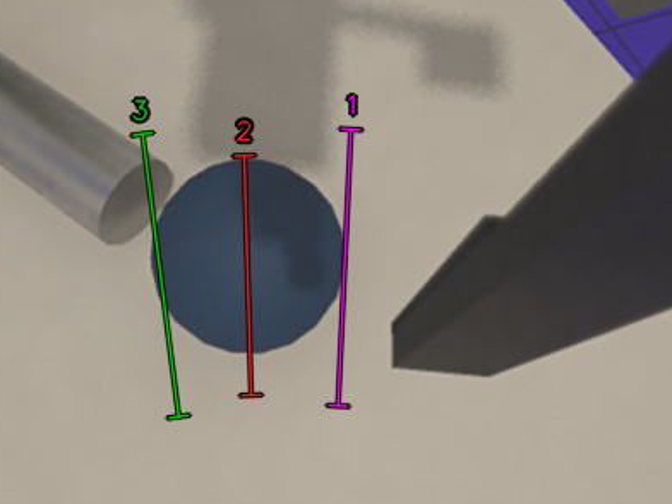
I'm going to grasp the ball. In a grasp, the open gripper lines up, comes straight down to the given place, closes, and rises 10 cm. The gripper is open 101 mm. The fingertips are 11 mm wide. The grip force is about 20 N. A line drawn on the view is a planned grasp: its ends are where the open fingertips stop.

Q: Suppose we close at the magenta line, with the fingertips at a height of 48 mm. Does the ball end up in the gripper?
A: No.
